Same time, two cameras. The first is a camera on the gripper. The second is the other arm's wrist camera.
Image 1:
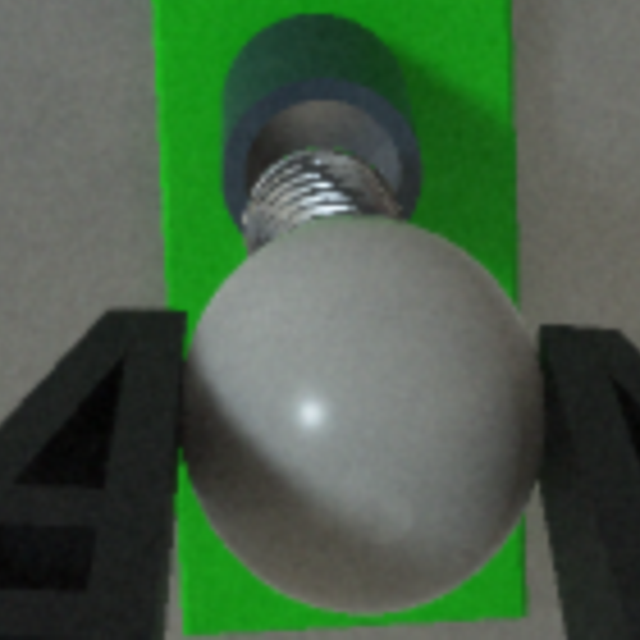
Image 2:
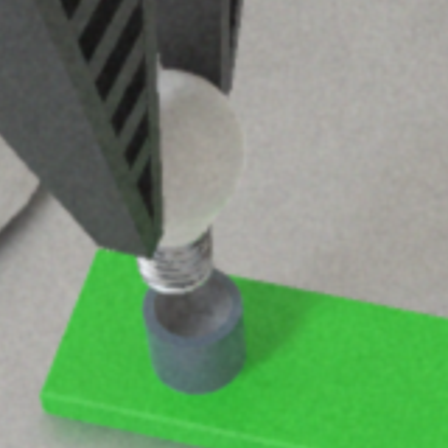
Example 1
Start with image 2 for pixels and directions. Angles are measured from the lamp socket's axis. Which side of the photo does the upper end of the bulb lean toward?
The right.

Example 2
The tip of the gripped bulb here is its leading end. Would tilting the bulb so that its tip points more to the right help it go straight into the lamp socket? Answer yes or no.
yes

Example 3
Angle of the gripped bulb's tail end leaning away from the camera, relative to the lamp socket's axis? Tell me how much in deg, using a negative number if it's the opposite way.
3

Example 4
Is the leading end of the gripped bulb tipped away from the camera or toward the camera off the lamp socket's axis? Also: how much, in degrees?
Toward, 3°
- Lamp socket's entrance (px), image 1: (321, 174)
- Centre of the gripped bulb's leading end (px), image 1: (320, 218)
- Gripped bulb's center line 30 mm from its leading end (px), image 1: (369, 444)
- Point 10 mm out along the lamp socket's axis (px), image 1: (327, 232)
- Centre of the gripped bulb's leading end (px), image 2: (175, 265)
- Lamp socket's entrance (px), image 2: (192, 305)
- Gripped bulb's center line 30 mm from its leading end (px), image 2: (164, 131)
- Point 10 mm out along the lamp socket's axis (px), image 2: (187, 269)
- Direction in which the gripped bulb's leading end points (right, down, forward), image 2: [-0.02, 0.59, 0.80]
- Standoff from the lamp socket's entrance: 11.2 mm
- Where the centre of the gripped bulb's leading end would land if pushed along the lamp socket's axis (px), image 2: (181, 305)
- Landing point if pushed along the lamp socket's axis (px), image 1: (315, 155)
